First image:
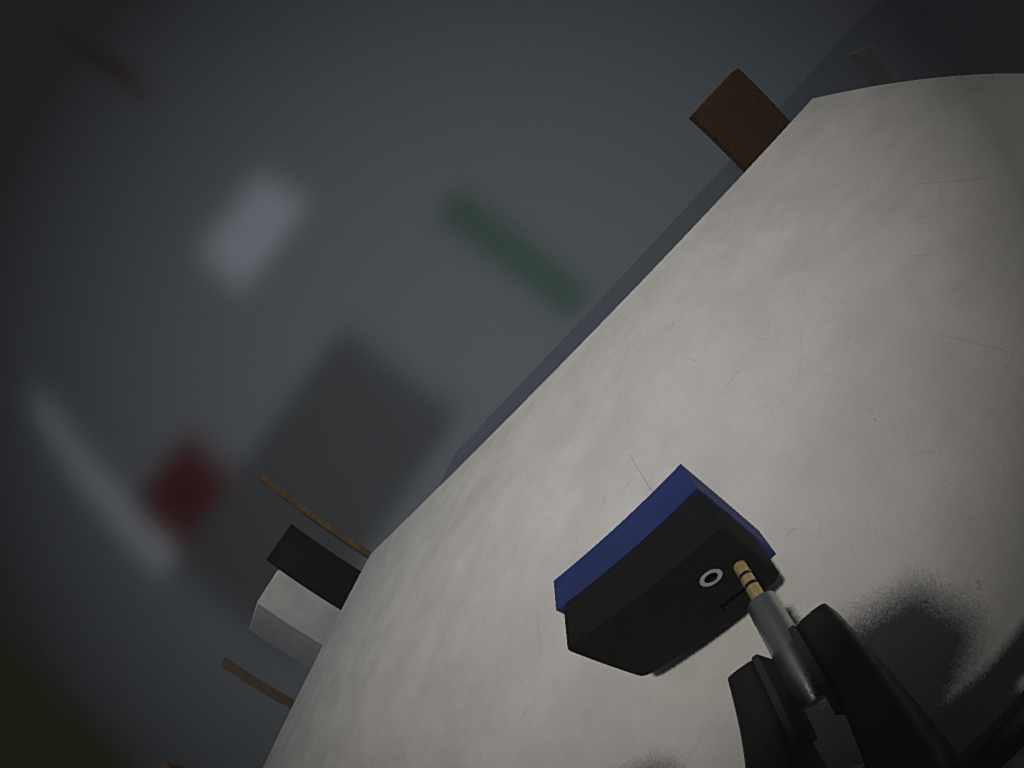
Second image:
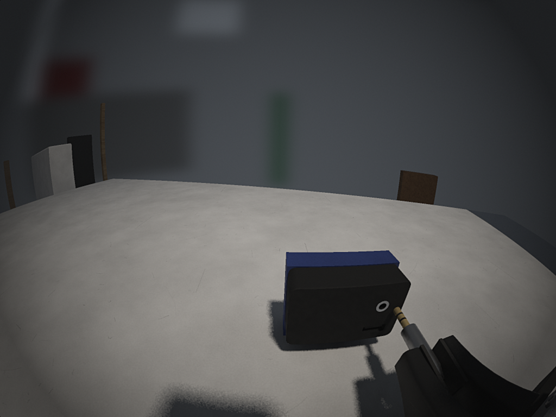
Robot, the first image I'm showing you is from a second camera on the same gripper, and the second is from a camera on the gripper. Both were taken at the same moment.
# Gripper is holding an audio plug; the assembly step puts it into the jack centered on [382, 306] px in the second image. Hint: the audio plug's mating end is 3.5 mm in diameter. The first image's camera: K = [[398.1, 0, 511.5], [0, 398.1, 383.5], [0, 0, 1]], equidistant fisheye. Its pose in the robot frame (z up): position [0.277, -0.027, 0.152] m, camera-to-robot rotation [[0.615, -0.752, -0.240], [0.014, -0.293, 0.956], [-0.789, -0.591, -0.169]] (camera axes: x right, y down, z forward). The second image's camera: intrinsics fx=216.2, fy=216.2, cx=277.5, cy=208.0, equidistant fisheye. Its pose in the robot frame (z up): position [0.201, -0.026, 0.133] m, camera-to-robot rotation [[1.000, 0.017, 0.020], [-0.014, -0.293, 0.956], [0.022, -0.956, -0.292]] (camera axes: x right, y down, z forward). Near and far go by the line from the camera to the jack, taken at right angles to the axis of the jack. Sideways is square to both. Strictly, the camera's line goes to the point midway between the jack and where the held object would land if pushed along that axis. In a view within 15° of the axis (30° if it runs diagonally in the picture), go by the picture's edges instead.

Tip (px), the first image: (738, 564)
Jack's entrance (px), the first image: (711, 577)
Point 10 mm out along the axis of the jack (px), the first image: (724, 605)
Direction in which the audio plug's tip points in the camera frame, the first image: [0.02, -0.30, 0.95]
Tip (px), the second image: (395, 309)
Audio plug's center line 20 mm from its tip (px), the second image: (414, 339)
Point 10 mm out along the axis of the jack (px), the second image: (390, 321)
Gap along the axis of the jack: 1 mm
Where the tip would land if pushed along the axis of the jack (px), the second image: (395, 307)
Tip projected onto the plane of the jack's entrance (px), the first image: (736, 561)
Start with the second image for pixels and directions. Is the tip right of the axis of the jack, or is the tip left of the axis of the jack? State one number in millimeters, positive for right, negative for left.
5
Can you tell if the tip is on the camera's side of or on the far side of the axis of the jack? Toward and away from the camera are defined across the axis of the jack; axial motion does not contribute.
Far side
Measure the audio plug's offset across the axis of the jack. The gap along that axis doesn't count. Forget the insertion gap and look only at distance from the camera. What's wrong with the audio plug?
Too far from the camera.
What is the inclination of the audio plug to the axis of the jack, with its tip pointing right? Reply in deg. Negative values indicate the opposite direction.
0.0
